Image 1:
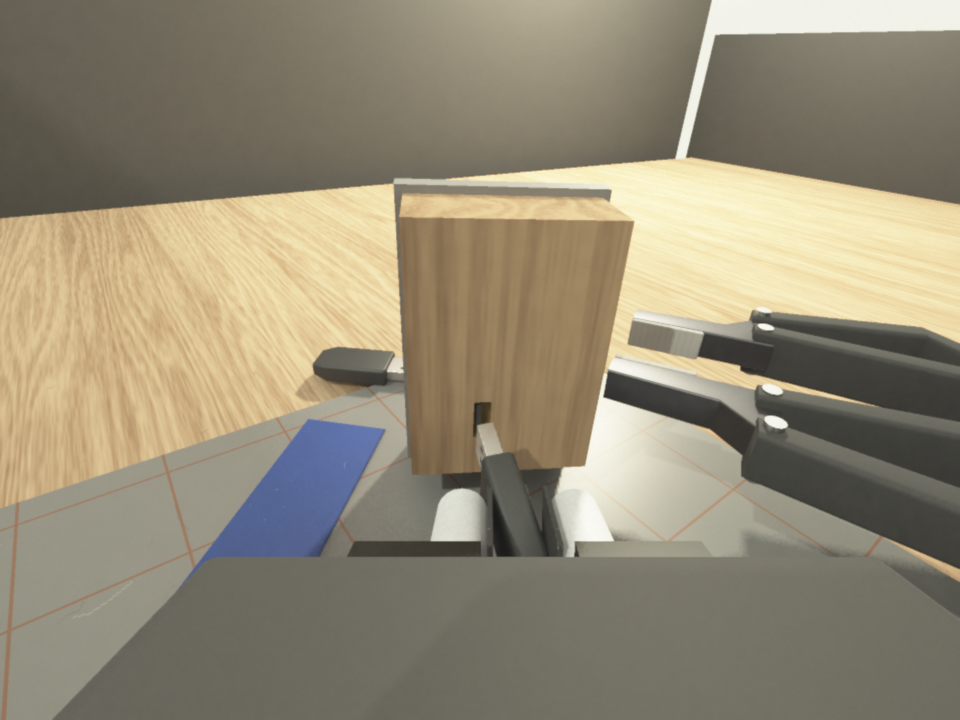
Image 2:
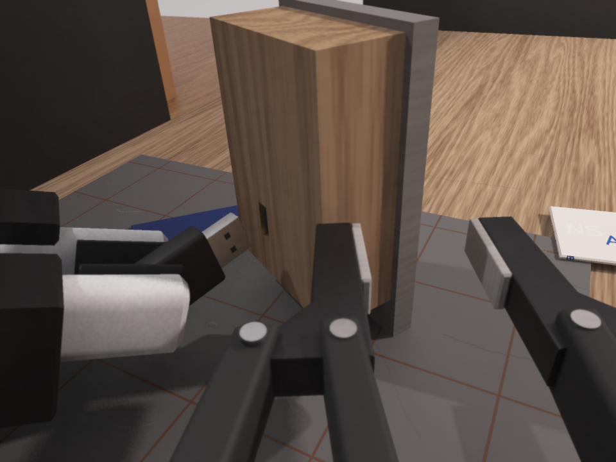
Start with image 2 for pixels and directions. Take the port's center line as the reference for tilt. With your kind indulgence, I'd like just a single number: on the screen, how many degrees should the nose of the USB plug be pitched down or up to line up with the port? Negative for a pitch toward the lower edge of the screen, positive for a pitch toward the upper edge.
-15°
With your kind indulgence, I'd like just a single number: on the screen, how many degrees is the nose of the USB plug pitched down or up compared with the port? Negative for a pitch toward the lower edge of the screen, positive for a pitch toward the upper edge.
+15°
